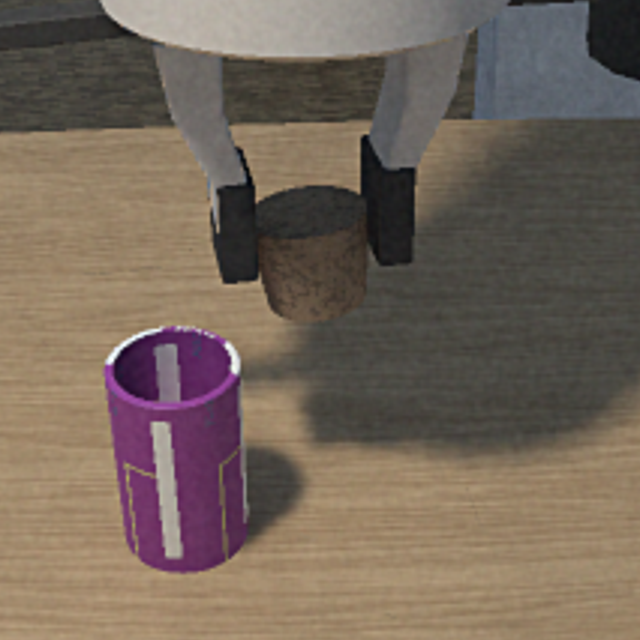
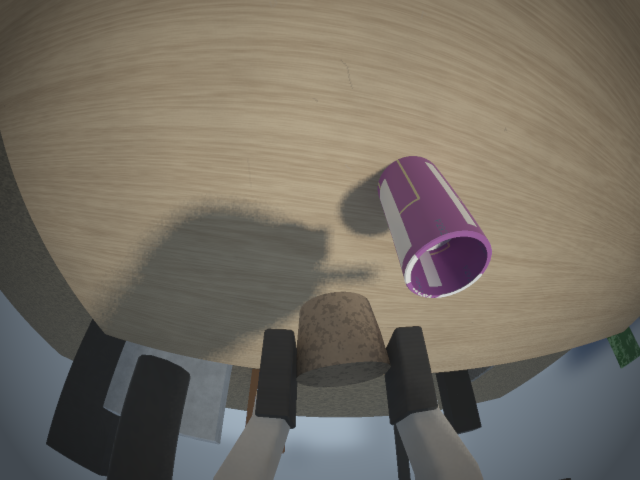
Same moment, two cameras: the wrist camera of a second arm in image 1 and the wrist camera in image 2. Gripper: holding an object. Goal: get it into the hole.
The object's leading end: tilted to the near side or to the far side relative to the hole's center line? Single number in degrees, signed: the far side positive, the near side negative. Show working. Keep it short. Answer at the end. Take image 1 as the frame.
If it were straight, the object would be seen about 56° from end-on
It's seen about 61° from end-on
Its rear end leans 61 - 56 = 5° to the far side, so its leading end points to the near side
Answer: -5

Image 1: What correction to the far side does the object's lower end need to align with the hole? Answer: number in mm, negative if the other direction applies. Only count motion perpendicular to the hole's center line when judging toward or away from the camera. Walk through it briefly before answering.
Image 1: leading end at (317, 296), hole at (171, 365)
Image 2: leading end at (335, 310), hole at (450, 269)
Let g be the gap along the axis, d the offset away from image 1's camera, and s the offset to the right in image 1
s ≈ 33.9 mm
In image 1 it looks 13.1 mm out along the axis: 0.8 g + 0.6 d - 0.04 s = 13.1
In image 2 it looks -38.8 mm across the axis (right is positive): -0.68 d - 0.74 s = -38.8
Solving: g = 2.9 mm, d = 20.2 mm
Answer: -20.2

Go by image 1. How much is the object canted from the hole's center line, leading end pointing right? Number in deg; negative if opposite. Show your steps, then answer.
Leading end at (317, 296)
20 mm back along its center line: (307, 221)
If it were straight, that would be at (316, 224)
The difference has a component of 9.0 px left
At about 4.4 px/mm, that's 9.0 / 4.4 = 2.0 mm
Its rear end leans asin(2.0 / 20) = 6° that way, so its leading end points right
Answer: +6

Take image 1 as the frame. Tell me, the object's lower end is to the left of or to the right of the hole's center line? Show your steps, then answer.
Leading end at (317, 296), hole at (171, 365)
Gap along the axis ≈ 2.9 mm
Pushed straight in, it lands at (317, 307)
Its miss has a component of 147.9 px right
Scale that way ≈ 4.36 px/mm
Offset = 147.9 / 4.36 = 33.9 mm
Answer: right
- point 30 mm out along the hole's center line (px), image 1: (162, 252)
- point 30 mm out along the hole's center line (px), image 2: (482, 353)
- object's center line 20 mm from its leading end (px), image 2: (343, 368)
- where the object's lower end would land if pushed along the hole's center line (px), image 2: (334, 303)

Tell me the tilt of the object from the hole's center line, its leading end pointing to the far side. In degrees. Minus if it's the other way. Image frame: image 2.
-7

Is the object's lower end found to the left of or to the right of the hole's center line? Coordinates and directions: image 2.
left
